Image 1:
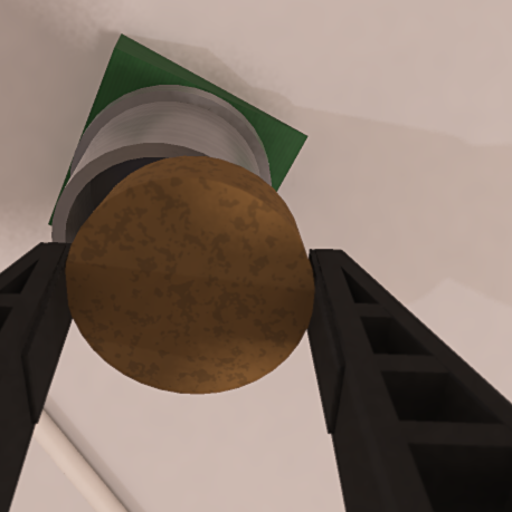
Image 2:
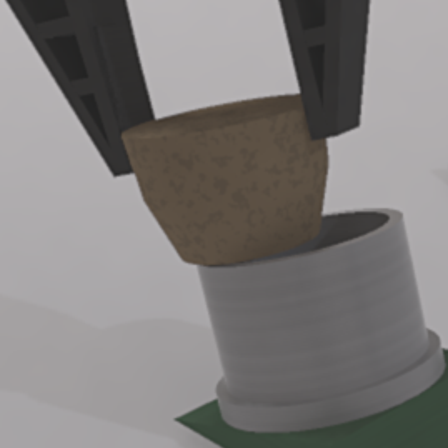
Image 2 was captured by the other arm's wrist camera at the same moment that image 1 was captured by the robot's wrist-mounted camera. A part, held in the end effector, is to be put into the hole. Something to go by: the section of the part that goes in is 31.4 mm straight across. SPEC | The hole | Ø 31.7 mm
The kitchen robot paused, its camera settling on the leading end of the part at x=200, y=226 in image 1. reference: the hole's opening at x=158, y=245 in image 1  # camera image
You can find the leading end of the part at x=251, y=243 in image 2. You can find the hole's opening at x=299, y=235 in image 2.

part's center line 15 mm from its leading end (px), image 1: x=192, y=269
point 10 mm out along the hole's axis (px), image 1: x=152, y=276
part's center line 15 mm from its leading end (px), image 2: x=232, y=157
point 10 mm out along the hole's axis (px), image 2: x=286, y=179
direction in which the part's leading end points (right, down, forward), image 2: [0.17, 0.95, 0.27]
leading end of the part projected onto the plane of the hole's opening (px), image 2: x=252, y=247
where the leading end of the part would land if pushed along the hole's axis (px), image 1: x=200, y=224

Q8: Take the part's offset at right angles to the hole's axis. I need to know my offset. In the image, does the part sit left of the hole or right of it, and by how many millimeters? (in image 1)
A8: Right of it, 6 mm

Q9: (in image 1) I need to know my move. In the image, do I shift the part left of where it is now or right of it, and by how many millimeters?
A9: Left of it, 6 mm

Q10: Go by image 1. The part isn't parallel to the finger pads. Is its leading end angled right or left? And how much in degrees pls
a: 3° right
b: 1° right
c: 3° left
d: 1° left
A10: a

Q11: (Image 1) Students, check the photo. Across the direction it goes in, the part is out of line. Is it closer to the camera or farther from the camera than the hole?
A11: Closer

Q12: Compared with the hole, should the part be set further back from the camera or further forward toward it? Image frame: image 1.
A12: Further back

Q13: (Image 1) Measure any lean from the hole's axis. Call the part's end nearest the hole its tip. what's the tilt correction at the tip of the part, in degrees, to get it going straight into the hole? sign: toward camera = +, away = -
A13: +2°

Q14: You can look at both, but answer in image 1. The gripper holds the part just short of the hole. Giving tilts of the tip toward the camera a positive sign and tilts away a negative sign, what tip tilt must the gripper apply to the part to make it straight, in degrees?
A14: +2°

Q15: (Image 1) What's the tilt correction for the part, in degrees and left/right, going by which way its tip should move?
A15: 2° left

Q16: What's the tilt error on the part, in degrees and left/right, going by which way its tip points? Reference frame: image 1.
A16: 2° right
